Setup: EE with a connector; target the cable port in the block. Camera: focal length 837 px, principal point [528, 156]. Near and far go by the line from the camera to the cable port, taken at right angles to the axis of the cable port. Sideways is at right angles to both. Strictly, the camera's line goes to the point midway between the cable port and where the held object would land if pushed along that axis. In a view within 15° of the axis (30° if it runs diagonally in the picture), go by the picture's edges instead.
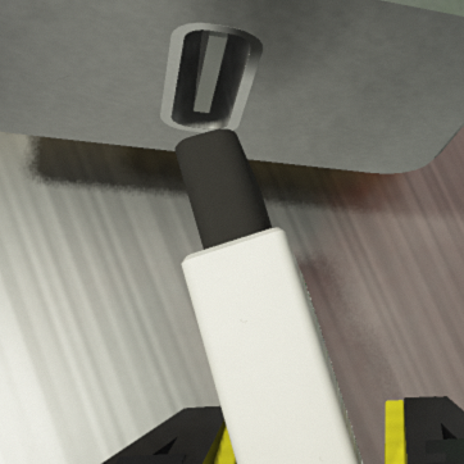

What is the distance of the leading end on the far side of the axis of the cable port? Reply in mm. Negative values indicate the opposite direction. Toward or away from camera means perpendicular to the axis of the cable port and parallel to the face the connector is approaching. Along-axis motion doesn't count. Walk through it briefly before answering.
Leading end at [221, 169], cable port at [208, 84]
Gap along the axis ≈ 8.9 mm
Pushed straight in, it lands at [228, 87]
Its miss has a component of 0.9 px farther from the camera
Scale that way ≈ 4.77 px/mm
Offset = 0.9 / 4.77 = 0.2 mm
So: 0.2

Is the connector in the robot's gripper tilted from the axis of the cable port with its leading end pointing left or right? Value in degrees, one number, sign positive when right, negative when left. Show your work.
Leading end at [221, 169]
20 mm back along its center line: [281, 370]
If it were straight, that would be at [201, 383]
The difference has a component of 79.2 px right
At about 12.0 px/mm, that's 79.2 / 12.0 = 6.6 mm
Its back end leans asin(6.6 / 20) = 19° that way, so its leading end points left
So: -19

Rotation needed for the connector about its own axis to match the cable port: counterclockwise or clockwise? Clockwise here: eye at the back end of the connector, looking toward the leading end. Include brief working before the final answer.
Across its leading end, its midline runs from [193, 177] to [248, 161]
Matched to the cable port, that would run from [193, 174] to [248, 163]
So it's rolled about 16° counterclockwise
So: Clockwise

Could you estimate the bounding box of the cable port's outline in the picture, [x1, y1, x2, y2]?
[171, 29, 250, 128]

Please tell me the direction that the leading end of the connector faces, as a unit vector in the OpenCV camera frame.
[-0.36, -0.90, 0.26]

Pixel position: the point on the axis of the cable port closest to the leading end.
[200, 166]
